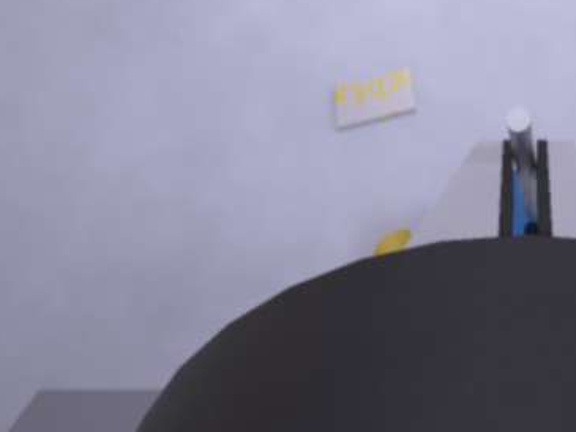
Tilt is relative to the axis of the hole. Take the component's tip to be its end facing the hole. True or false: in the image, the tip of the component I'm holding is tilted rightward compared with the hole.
True
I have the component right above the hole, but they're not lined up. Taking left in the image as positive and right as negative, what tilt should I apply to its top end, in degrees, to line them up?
-3°
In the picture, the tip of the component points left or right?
right
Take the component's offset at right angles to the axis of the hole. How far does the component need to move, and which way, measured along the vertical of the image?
1.6 mm toward the bottom
